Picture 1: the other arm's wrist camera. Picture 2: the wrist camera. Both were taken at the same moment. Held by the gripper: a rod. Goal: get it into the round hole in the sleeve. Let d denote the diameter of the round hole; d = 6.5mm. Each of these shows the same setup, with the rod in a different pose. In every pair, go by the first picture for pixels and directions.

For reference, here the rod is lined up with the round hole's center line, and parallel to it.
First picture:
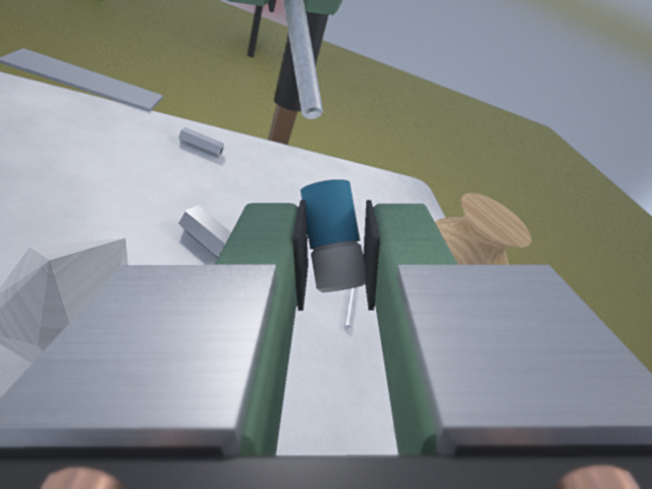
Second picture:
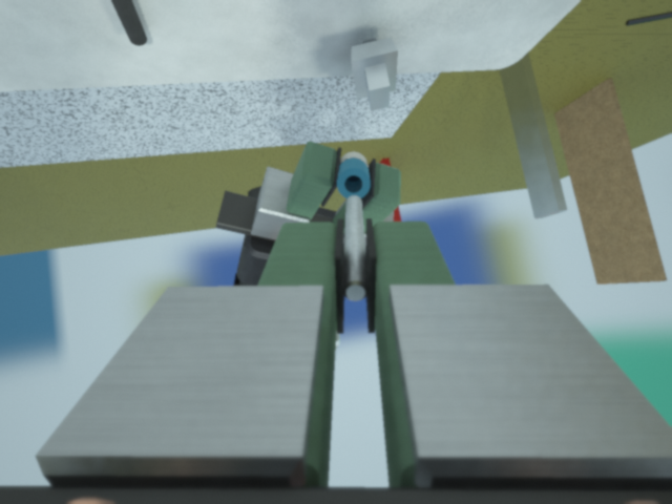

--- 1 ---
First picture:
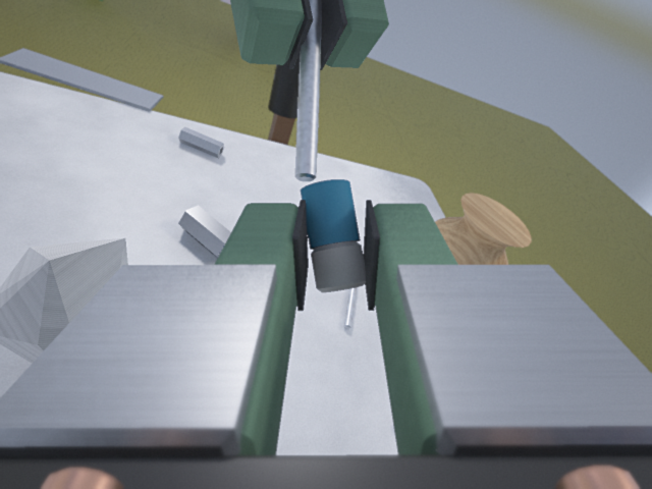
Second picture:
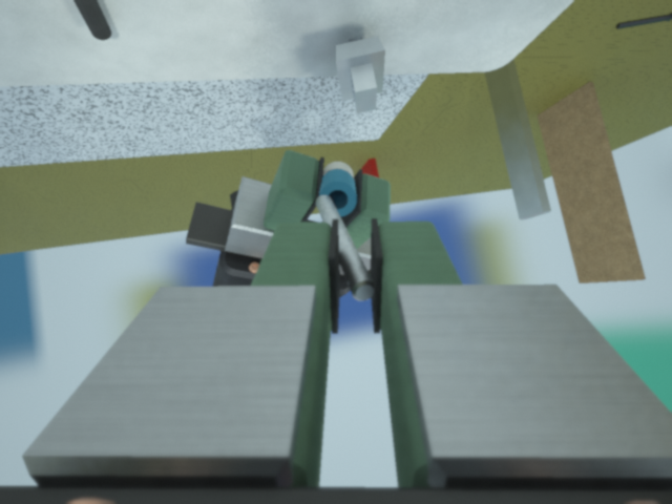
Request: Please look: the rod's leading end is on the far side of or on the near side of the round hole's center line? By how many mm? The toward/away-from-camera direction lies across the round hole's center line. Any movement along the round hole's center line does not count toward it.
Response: 1 mm to the near side

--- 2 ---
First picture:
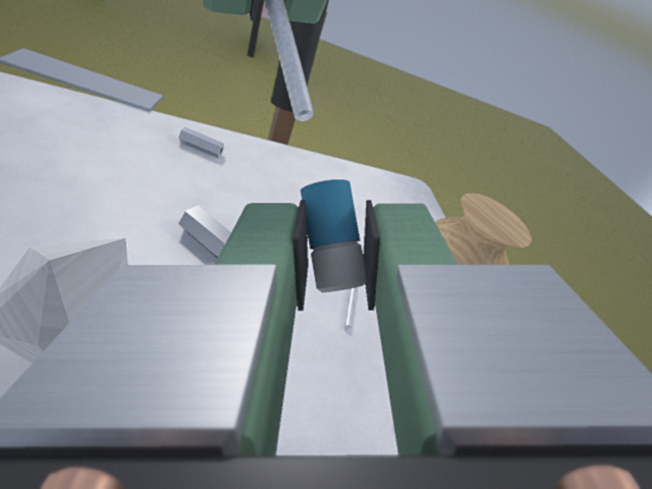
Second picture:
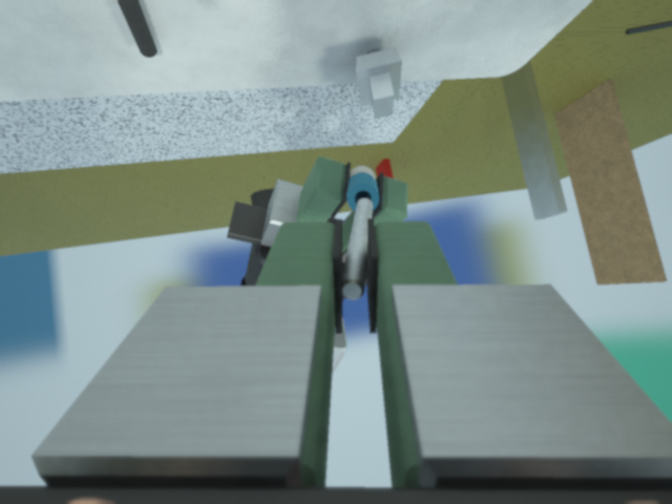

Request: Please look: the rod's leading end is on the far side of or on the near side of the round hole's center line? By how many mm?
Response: 5 mm to the far side

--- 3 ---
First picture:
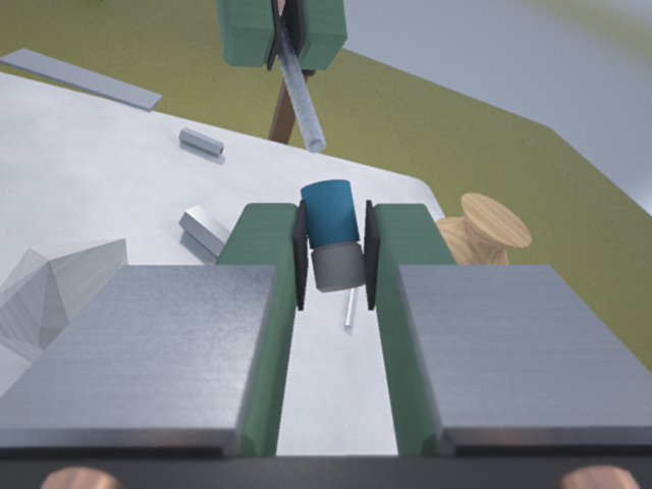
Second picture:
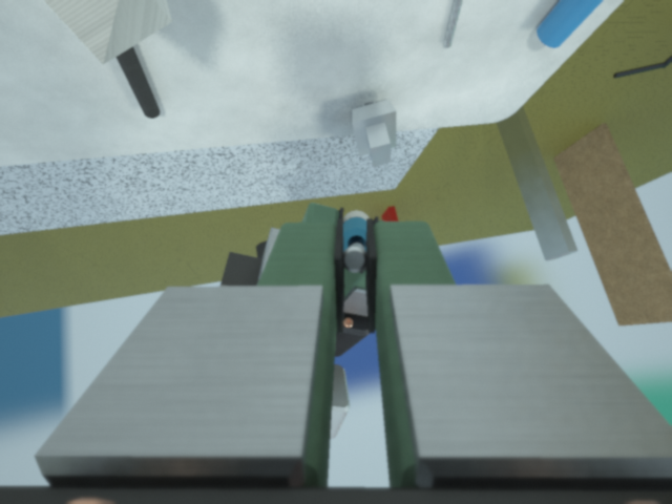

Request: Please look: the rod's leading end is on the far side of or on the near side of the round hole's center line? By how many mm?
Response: 1 mm to the far side

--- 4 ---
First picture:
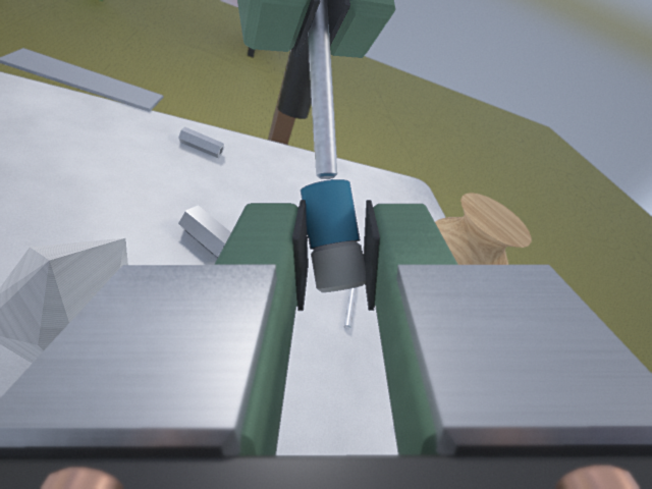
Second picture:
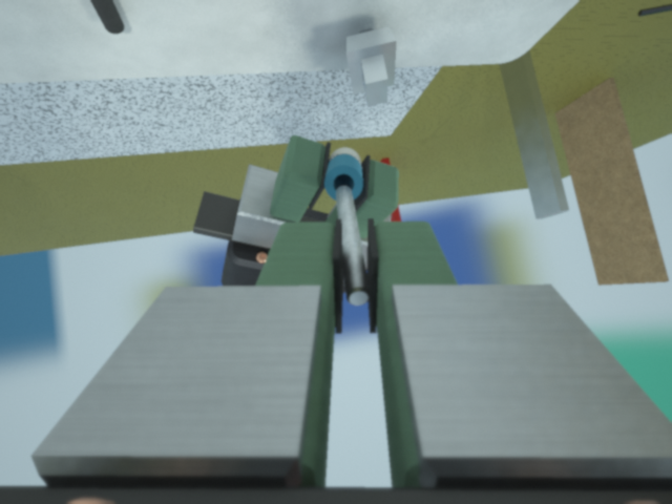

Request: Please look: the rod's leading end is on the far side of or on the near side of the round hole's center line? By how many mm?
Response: 2 mm to the near side

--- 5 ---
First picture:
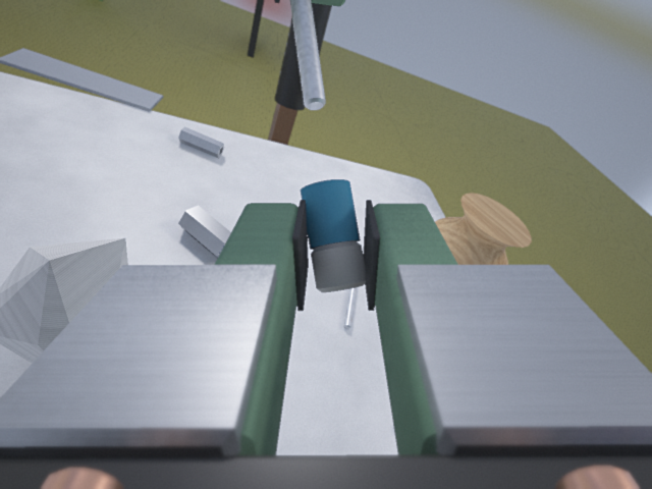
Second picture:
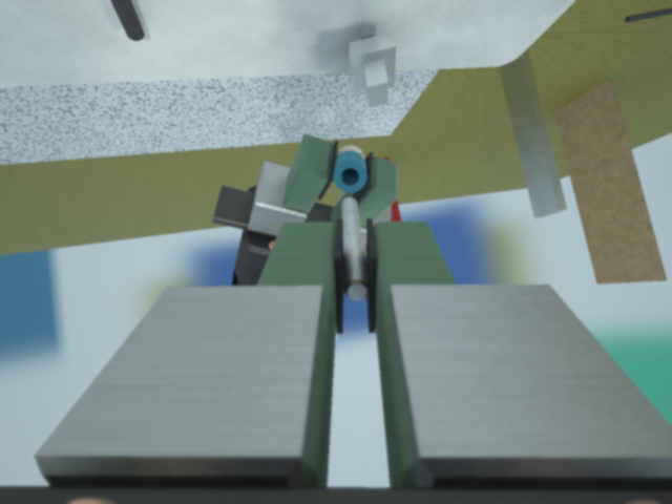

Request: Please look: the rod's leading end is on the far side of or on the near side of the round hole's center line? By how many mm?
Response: 3 mm to the near side
